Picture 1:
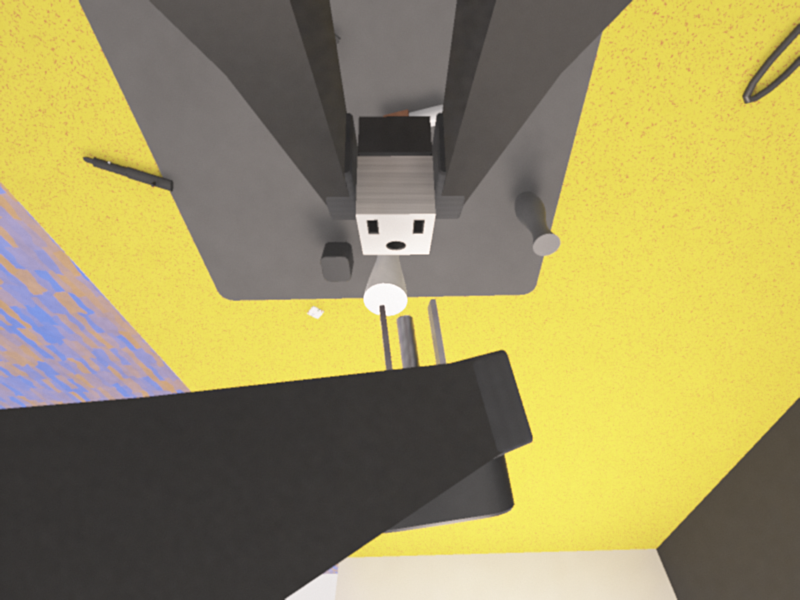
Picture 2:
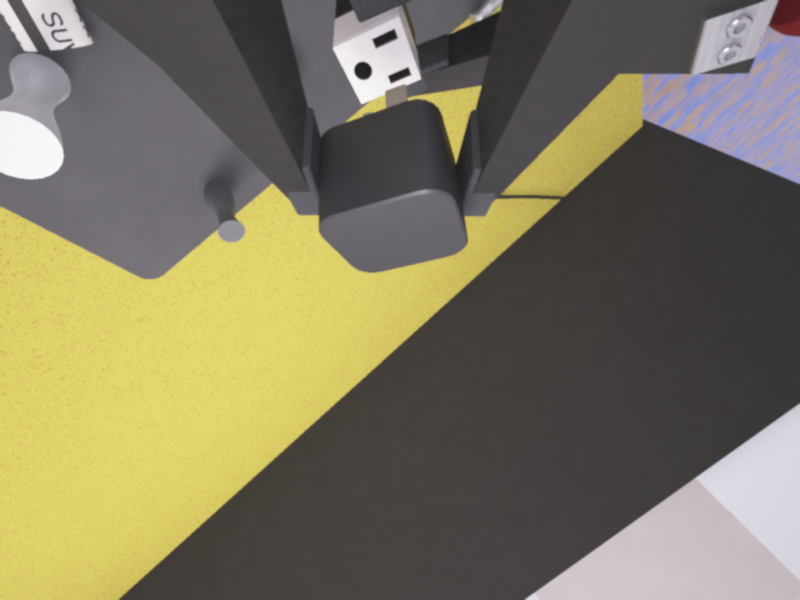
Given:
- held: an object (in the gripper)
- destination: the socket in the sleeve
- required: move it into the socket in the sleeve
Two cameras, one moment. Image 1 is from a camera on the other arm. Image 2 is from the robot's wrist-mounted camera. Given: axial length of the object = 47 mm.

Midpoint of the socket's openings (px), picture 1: x=395, y=236
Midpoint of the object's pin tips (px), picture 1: x=405, y=310
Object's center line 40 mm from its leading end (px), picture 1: x=427, y=472
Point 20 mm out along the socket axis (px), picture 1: x=396, y=301
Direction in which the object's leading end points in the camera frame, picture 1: [-0.13, -0.94, 0.31]
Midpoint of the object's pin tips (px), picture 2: x=386, y=111
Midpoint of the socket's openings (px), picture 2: x=378, y=64
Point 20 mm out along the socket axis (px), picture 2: x=380, y=99
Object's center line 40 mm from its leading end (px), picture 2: x=395, y=216
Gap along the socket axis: 23.3 mm
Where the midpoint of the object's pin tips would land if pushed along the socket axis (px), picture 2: x=384, y=69
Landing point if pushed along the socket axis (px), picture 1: x=404, y=234
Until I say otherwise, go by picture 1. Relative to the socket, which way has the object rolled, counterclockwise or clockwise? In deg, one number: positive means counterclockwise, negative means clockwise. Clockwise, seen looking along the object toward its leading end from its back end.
-2
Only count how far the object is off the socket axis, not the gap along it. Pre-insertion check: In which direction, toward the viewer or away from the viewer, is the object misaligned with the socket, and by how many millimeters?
Toward the viewer, 1.2 mm
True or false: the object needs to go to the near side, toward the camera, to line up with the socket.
False
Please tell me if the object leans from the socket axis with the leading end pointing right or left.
Left
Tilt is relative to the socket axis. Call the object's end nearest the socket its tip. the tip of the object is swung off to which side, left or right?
left
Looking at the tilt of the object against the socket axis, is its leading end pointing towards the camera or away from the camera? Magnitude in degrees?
Towards, 1°
